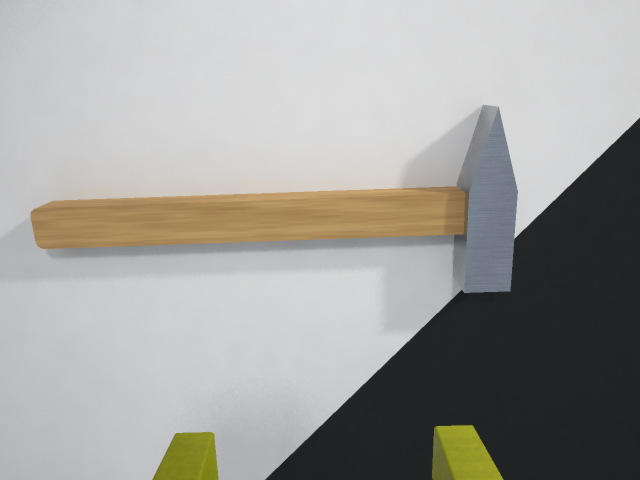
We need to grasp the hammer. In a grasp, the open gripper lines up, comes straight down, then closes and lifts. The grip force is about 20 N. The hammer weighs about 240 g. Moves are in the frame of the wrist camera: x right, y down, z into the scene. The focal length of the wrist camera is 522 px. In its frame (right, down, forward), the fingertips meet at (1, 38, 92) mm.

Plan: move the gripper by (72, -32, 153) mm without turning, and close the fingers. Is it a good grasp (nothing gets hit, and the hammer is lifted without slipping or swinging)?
Yes
